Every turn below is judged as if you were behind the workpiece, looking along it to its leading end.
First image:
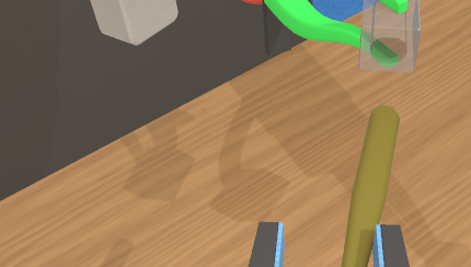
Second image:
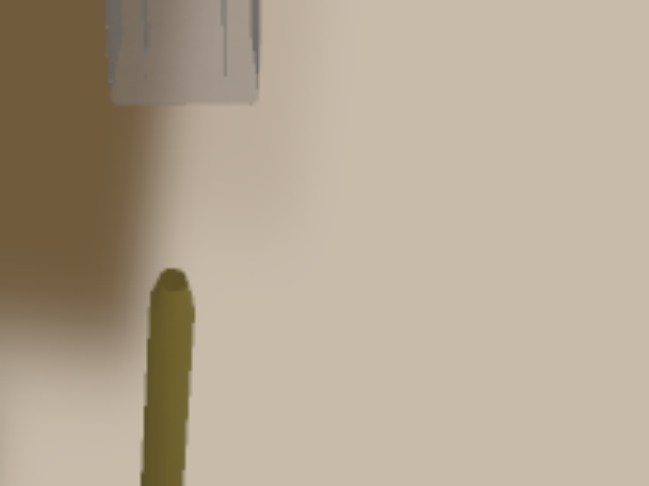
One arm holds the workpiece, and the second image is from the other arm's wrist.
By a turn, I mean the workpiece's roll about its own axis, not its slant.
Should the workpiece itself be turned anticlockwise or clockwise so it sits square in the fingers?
anticlockwise

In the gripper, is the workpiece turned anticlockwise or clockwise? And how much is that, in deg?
4 degrees clockwise

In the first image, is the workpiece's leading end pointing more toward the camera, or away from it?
away
